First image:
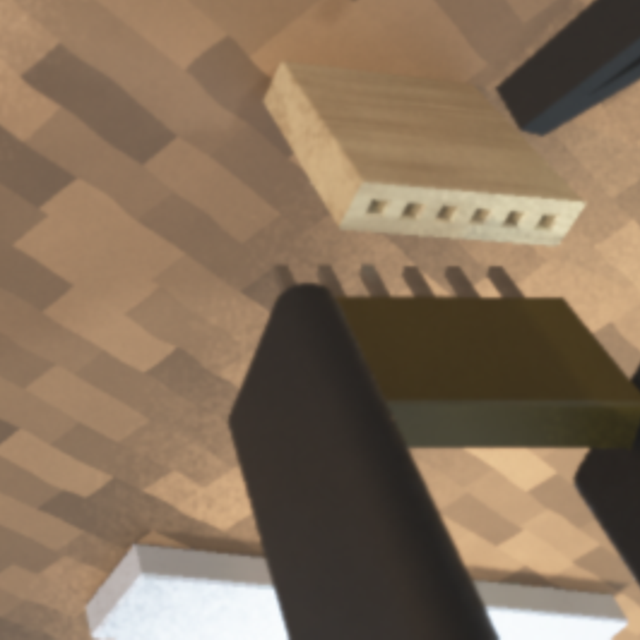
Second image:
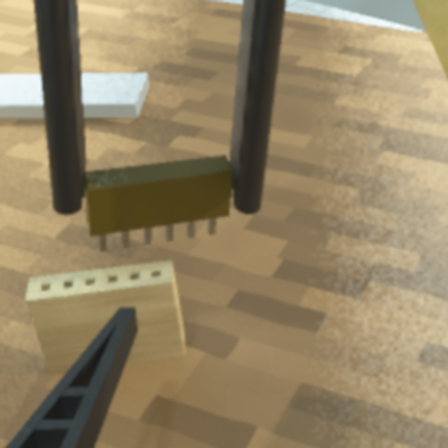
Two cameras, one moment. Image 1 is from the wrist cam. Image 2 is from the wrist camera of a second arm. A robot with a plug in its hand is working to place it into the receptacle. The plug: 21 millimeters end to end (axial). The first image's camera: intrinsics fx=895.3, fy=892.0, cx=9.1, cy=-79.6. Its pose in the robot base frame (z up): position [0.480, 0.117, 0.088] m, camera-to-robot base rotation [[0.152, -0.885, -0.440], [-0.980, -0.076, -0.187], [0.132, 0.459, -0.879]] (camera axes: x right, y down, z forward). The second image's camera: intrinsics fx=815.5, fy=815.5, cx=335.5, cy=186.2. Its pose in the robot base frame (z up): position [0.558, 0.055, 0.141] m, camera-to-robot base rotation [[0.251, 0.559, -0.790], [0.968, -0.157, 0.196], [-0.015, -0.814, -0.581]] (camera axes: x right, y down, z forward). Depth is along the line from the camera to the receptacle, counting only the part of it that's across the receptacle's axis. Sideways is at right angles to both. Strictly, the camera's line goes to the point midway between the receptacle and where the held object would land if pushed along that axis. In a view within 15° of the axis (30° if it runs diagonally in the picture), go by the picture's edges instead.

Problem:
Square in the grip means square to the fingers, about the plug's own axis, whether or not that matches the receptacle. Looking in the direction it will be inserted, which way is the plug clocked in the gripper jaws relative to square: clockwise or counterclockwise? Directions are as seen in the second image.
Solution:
Counterclockwise

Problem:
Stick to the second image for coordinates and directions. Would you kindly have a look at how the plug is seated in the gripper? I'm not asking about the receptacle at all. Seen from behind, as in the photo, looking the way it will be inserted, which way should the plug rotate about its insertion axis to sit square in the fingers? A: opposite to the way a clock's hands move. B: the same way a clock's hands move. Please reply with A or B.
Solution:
B

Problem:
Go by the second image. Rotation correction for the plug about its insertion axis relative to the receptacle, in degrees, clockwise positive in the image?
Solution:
+12

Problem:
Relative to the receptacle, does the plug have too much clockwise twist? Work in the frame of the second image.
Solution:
No.

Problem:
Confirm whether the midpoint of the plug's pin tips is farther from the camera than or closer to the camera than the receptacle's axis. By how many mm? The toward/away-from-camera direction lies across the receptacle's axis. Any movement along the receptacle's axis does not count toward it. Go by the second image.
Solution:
0 mm

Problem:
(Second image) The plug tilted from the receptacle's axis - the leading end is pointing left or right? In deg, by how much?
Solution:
left, 7°

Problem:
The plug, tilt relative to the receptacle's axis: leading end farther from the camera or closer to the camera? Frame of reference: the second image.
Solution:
farther

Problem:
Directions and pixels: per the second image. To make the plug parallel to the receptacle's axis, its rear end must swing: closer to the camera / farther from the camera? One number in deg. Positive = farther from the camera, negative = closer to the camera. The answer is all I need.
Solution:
7
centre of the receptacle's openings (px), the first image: [464, 215]
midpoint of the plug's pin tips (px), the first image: [387, 270]
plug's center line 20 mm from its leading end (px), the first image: [471, 415]
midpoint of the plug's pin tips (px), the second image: [158, 240]
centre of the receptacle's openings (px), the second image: [100, 279]
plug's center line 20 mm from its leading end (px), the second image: [159, 175]
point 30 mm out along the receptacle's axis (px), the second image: [75, 174]
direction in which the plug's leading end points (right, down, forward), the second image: [-0.15, 0.76, 0.64]
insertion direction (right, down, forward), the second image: [0.01, 0.81, 0.58]
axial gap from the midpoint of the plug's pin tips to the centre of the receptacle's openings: 8 mm
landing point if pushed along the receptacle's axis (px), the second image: [163, 265]
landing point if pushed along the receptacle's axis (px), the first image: [357, 222]
